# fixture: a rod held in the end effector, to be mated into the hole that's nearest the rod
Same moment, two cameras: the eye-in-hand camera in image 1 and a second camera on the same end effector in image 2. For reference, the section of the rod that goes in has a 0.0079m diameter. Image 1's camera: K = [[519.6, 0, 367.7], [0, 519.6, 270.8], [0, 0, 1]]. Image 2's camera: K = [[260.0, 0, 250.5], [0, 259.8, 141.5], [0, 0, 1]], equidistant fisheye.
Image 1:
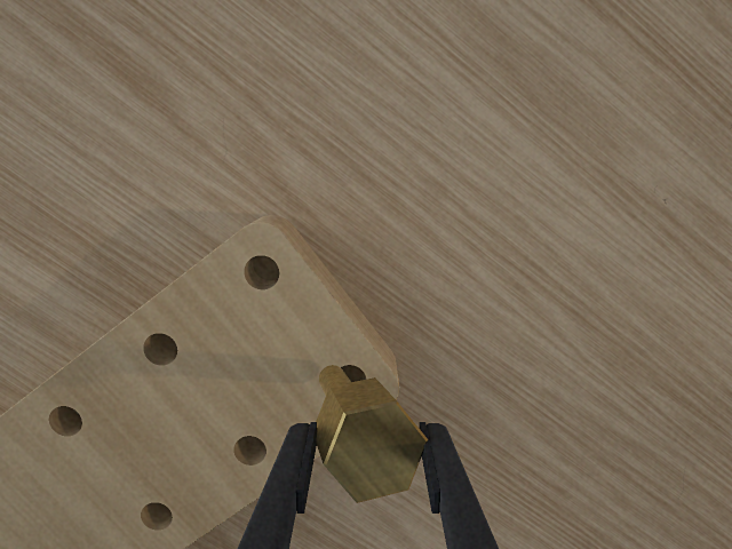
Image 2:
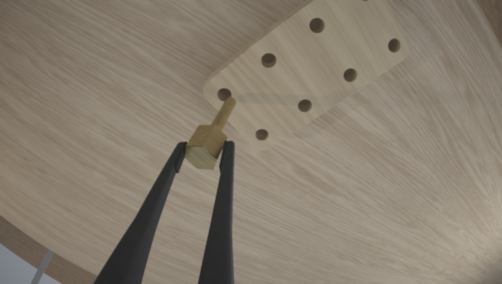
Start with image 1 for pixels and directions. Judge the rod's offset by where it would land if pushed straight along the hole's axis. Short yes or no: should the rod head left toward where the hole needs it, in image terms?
No
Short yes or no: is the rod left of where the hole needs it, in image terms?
Yes
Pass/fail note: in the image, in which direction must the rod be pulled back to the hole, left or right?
Right
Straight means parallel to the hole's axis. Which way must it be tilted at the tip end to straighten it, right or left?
right
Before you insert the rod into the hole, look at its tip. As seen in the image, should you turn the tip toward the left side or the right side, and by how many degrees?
The right side, 12 degrees
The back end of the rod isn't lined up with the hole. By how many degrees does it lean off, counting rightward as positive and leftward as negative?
+12°
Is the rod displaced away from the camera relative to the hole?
No
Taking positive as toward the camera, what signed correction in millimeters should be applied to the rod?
-2.5 mm
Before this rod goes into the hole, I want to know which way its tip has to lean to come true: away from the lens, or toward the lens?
Toward the lens
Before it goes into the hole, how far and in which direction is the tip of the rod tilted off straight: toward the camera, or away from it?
11° away from the camera
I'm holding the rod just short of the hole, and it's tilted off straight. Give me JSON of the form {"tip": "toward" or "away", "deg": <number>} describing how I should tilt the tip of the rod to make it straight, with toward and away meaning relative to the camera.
{"tip": "toward", "deg": 11}
